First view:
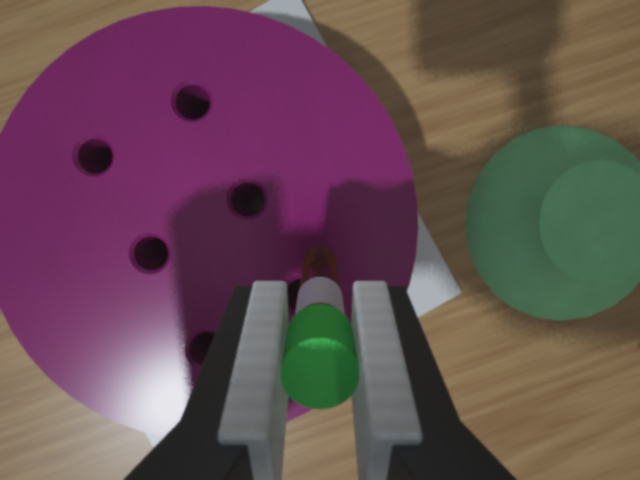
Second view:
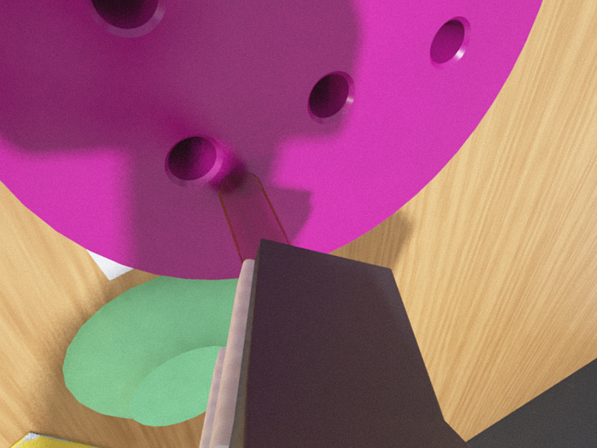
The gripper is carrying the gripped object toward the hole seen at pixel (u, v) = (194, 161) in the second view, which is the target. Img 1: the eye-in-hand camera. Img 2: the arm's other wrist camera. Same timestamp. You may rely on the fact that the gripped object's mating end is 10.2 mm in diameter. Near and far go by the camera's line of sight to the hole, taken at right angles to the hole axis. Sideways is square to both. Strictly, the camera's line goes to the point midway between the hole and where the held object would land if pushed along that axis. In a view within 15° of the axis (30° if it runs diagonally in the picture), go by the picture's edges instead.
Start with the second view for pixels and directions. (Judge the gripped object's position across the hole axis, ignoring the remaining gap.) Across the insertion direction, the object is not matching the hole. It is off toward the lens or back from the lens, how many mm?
Back from the lens, 11.6 mm.

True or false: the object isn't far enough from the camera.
False

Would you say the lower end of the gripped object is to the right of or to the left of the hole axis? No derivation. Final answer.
Right

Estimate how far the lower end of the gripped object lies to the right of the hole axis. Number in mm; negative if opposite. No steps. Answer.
4.6

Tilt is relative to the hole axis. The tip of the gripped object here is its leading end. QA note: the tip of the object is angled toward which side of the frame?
Right

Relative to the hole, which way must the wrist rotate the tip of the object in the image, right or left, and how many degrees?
Left, 8 degrees

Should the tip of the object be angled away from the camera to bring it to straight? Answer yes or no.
no

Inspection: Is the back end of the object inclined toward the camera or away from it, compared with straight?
The back end is inclined 9° toward the camera.
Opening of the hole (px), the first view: [301, 295]
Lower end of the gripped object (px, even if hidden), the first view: [320, 261]
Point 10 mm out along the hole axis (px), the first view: [300, 301]
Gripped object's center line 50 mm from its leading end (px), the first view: [320, 337]
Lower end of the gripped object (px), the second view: [239, 188]
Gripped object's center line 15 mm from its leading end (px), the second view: [254, 225]
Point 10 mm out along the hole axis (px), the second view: [211, 186]
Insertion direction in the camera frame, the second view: [-0.48, -0.59, 0.65]
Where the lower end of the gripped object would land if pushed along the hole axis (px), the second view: [235, 183]
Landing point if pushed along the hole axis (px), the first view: [319, 260]

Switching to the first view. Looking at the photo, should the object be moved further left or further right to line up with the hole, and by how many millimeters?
Further left, 5.7 mm
